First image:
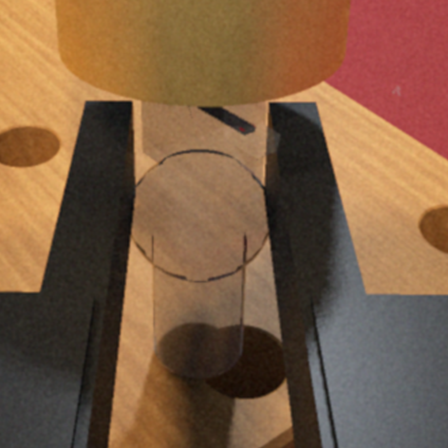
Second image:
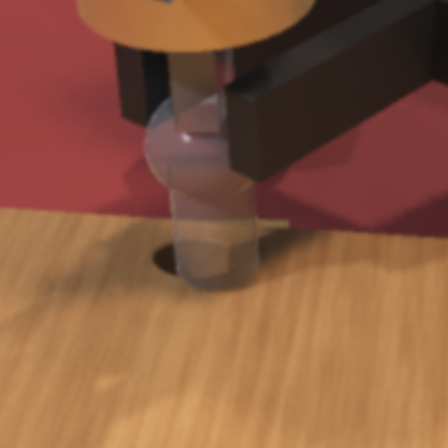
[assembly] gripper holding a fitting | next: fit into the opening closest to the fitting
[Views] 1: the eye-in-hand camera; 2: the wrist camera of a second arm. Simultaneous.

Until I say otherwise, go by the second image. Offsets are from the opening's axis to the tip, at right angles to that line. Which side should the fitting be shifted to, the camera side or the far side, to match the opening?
The far side, 6.0 mm.
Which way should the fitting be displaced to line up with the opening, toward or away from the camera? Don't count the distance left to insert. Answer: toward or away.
away
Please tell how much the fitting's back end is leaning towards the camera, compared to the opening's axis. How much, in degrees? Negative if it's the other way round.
+6
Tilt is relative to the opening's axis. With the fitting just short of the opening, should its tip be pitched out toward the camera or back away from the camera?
Out toward the camera
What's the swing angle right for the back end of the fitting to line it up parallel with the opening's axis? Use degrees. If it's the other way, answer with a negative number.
+4
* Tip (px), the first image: [198, 348]
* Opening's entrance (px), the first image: [243, 360]
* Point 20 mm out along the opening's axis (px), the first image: [252, 267]
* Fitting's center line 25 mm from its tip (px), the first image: [199, 213]
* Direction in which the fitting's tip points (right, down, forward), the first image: [0.00, 0.87, 0.49]
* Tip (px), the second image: [218, 268]
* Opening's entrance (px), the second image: [195, 257]
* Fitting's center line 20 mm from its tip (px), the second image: [210, 168]
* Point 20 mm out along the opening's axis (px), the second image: [195, 151]
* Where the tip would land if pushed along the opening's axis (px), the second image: [218, 274]
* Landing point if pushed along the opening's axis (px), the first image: [197, 352]
